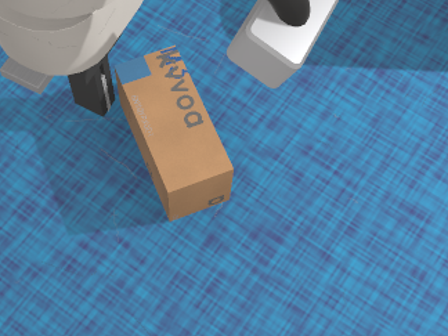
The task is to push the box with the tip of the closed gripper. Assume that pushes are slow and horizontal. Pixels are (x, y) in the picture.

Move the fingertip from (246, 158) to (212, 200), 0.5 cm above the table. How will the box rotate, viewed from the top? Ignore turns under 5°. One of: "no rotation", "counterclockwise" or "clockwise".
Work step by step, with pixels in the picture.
In the picture, it goes mostly down.
The center of mass is at (172, 133). Projected to the push's height, it's at (173, 146).
The push's line passes right of the center of mass.
Pushing down, right of the center of mass, turns it clockwise.
Answer: clockwise
